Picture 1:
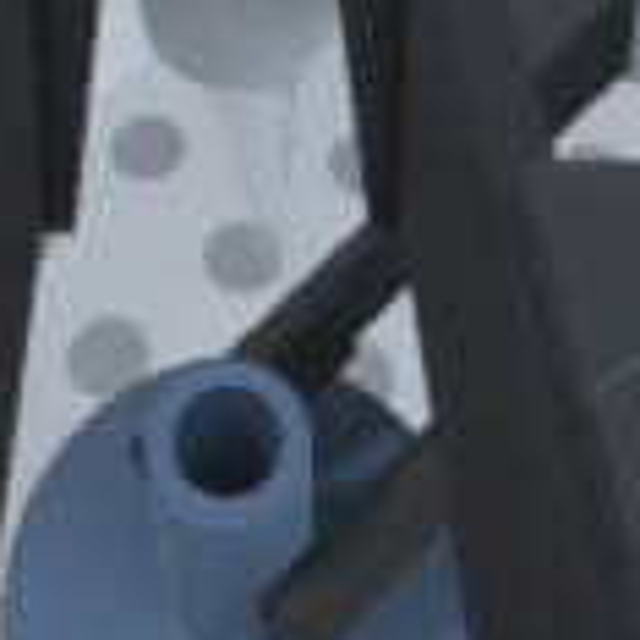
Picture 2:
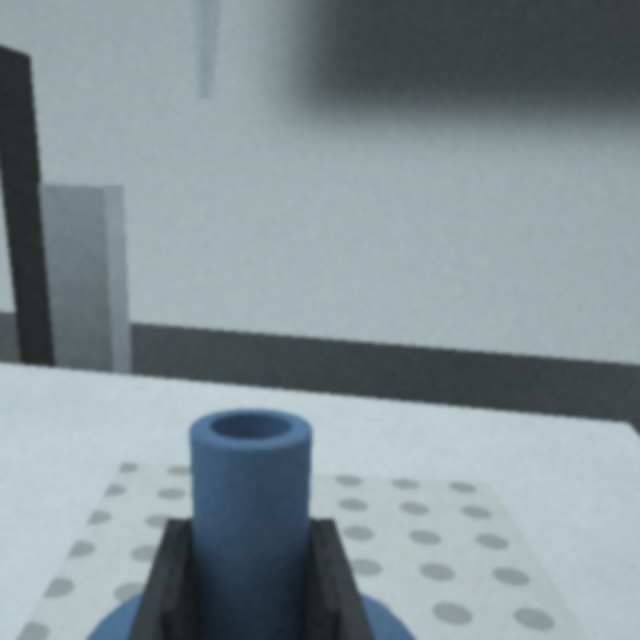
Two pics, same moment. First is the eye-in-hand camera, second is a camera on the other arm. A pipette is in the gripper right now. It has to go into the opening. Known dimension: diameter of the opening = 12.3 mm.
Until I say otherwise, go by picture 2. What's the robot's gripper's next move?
Swing the pipette's back end 2° toward the viewer, pivoting on its tip. Move the pipette 5 mm to the right and 3 mm away from the viewer. Then guide it straight in.
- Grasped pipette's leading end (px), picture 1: x=273, y=260
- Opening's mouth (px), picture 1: x=227, y=440
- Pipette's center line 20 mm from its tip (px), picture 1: x=257, y=137
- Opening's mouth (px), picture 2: x=251, y=425
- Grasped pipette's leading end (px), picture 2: x=204, y=96
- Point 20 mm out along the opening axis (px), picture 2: x=251, y=284
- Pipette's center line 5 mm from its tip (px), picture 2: x=204, y=45
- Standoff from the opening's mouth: 41 mm
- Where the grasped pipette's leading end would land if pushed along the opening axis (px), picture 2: x=213, y=433
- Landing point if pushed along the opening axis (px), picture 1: x=282, y=457
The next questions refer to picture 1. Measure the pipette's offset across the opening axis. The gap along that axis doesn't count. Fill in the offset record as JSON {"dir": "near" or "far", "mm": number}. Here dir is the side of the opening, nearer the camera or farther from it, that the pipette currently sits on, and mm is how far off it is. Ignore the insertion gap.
{"dir": "near", "mm": 2}
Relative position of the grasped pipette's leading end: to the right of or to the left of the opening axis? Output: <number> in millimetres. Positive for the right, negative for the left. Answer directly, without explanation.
6
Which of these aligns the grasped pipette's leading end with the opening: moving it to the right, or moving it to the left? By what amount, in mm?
6 mm left
